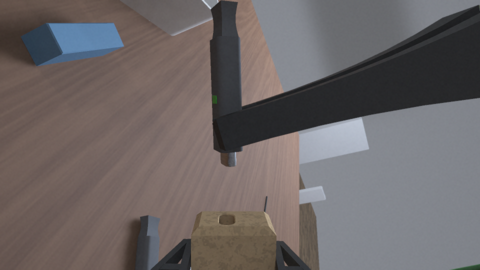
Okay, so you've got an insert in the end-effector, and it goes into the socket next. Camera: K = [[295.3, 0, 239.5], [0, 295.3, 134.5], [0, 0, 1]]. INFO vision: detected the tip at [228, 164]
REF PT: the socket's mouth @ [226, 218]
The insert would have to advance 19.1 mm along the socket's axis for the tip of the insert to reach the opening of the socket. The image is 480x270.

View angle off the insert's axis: 76.6 degrees
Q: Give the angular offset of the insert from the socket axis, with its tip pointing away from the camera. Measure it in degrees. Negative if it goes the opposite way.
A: 2.0
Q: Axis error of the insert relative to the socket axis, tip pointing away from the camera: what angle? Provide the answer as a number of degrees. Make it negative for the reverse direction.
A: 2.0
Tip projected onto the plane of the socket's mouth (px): [227, 209]
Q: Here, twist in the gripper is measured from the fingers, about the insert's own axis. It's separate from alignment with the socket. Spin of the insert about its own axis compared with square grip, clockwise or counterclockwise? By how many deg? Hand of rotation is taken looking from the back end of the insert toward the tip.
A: Counterclockwise, 20.8 degrees
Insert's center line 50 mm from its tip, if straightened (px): [230, 40]
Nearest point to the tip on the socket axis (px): [227, 170]
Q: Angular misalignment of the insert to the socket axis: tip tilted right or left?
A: Right
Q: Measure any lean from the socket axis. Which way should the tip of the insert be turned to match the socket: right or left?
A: Left
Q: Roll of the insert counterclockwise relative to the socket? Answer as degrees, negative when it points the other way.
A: 20.8
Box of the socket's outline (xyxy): [218, 213, 234, 224]
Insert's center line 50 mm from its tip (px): [224, 39]
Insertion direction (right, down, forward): [-0.02, 0.99, 0.10]
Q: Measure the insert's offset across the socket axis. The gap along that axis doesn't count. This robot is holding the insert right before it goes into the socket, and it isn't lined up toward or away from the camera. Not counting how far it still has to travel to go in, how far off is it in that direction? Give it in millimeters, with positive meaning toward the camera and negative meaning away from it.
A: -11 mm
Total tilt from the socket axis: 3.3 degrees
